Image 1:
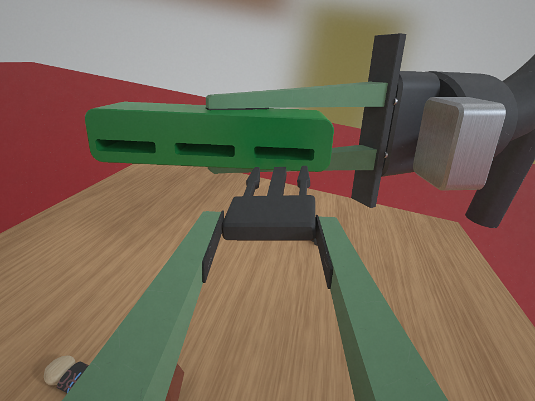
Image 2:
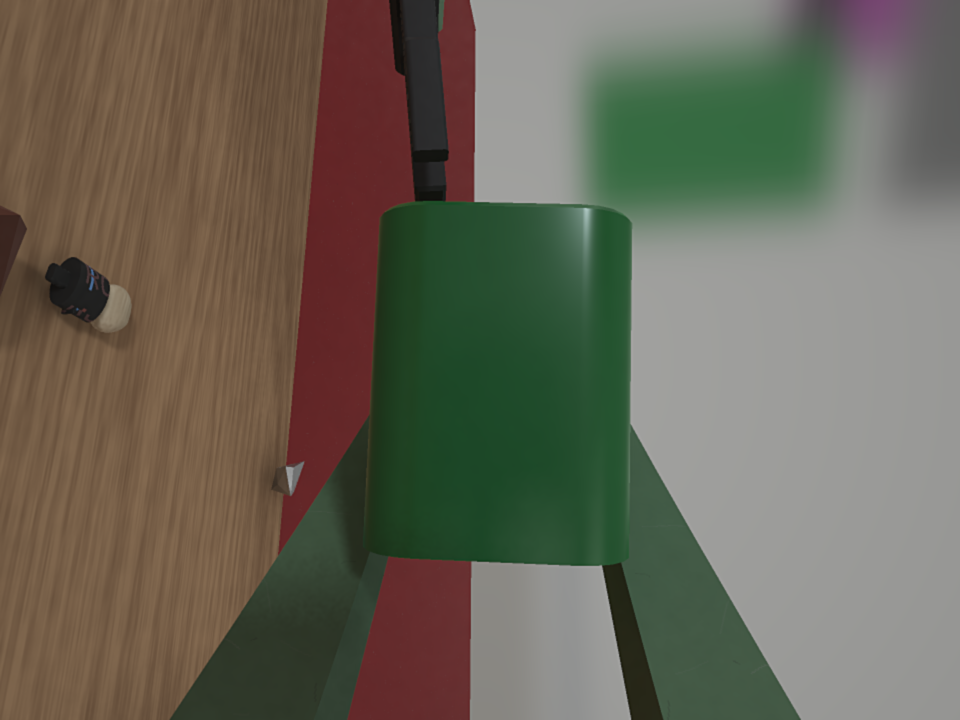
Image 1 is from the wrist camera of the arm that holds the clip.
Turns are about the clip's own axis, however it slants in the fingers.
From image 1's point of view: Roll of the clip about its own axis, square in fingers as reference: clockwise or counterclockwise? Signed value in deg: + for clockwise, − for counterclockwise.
-7.0

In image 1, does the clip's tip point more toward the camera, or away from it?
Away

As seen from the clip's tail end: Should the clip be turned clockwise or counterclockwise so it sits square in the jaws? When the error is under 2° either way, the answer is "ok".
Clockwise

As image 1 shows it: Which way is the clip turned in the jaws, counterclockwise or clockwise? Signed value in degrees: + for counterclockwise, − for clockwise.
7.0

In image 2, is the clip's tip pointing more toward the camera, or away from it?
Toward

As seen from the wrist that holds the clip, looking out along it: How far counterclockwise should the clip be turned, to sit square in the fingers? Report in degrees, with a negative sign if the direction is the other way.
-7.0
